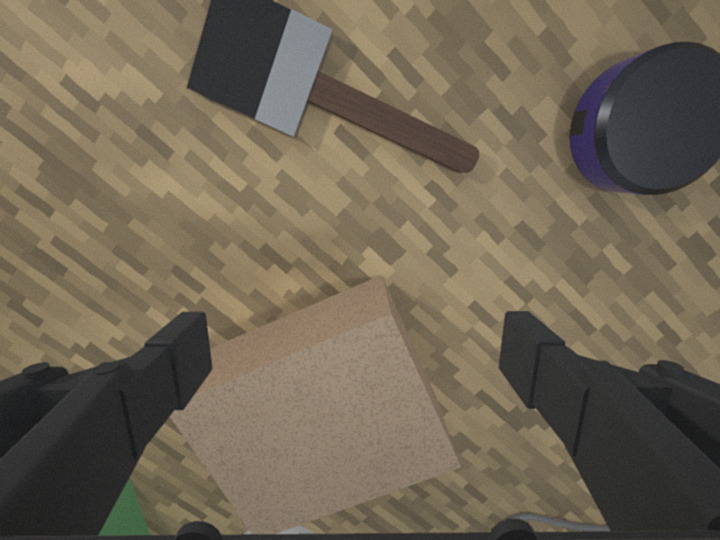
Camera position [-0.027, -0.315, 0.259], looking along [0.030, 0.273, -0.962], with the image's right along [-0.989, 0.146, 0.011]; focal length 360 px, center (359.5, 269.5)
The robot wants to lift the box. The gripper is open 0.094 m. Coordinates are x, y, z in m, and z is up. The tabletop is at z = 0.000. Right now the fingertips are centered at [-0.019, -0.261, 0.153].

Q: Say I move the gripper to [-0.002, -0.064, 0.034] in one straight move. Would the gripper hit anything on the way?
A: Yes

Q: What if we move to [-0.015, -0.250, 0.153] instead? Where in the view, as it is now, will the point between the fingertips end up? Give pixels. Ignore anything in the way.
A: [348, 374]

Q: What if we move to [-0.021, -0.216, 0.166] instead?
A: [384, 483]

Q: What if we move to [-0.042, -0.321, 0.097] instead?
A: [389, 147]

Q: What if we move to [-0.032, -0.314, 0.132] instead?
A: [371, 166]

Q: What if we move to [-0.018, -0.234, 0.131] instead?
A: [363, 375]

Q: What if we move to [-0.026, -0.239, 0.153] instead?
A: [385, 397]

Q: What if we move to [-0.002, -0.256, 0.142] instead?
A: [311, 346]

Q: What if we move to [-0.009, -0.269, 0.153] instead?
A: [321, 324]
